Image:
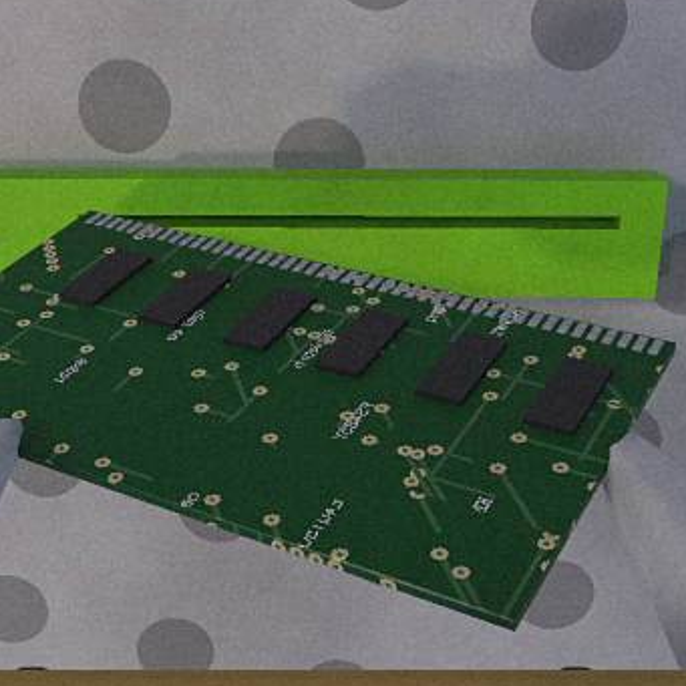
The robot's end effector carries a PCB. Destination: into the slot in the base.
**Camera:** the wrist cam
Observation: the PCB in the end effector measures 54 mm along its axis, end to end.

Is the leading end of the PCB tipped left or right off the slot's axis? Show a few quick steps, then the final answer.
Leading end at (349, 272)
50 mm back along its center line: (145, 472)
If it were straight, that would be at (357, 403)
The difference has a component of 218.3 px left
At about 8.98 px/mm, that's 218.3 / 8.98 = 24.3 mm
Its rear end leans asin(24.3 / 50) = 29° that way, so its leading end points right
=> right

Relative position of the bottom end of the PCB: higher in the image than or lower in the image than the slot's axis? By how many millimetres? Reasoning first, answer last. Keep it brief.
Leading end at (349, 272), slot at (348, 221)
Gap along the axis ≈ 40.3 mm
Pushed straight in, it lands at (344, 208)
Its miss has a component of 13.2 px up in the image
Scale that way ≈ 5.62 px/mm
Offset = 13.2 / 5.62 = 2.3 mm
=> higher, 2.3 mm

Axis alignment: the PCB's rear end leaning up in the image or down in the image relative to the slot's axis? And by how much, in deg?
down, 14 deg

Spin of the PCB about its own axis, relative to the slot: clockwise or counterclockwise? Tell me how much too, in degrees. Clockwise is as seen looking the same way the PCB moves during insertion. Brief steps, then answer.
Across its leading end, its midline runs from (102, 216) to (657, 343)
Matched to the slot, that would run from (102, 216) to (657, 343)
So it's rolled about 0°
=> 0 deg

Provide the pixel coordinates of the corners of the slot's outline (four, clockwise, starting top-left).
(88, 214), (610, 216), (609, 229), (88, 227)

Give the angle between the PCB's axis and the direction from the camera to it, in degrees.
41 deg

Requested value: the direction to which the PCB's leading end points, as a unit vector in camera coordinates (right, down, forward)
[0.50, -0.54, 0.68]

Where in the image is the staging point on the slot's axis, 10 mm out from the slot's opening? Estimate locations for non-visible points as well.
(349, 236)
